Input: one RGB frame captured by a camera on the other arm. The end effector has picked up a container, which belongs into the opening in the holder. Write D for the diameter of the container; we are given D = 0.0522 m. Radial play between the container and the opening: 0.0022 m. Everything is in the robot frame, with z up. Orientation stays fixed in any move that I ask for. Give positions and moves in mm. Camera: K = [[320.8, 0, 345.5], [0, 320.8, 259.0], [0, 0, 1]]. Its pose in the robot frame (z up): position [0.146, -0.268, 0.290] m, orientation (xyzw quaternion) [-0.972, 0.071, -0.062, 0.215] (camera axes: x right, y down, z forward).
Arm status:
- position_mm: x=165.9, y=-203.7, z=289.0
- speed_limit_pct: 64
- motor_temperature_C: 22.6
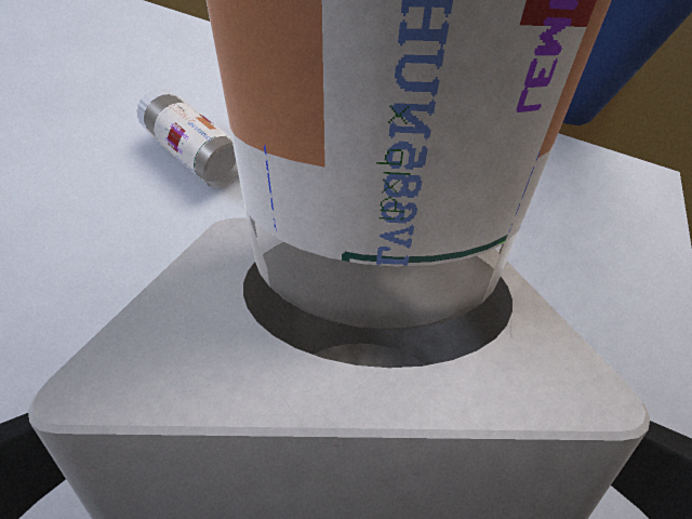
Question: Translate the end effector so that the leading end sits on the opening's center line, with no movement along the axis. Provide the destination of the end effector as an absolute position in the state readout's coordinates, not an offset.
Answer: x=165.3, y=-205.9, z=290.8
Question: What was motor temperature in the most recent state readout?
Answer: 22.6 C
